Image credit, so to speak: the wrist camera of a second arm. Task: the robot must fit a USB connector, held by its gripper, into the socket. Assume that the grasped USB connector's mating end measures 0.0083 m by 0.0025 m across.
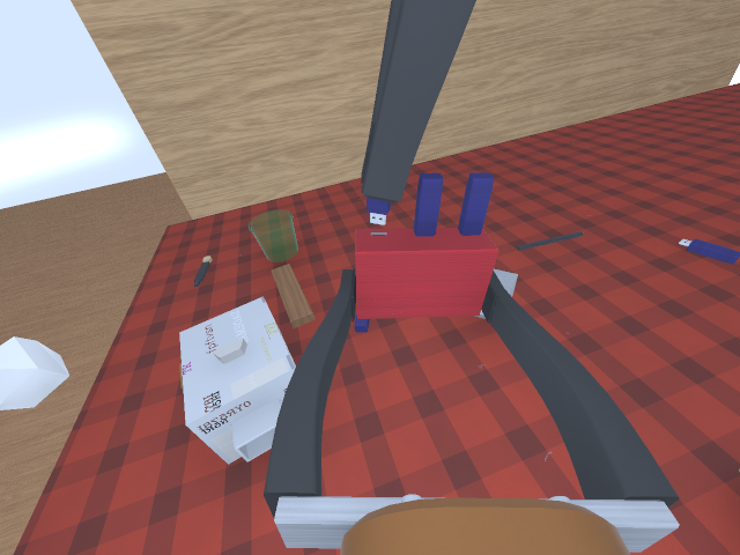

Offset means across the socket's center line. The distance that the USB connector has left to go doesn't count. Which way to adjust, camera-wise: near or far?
Far.

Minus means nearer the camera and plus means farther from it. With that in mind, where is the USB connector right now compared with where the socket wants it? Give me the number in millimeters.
-2 mm
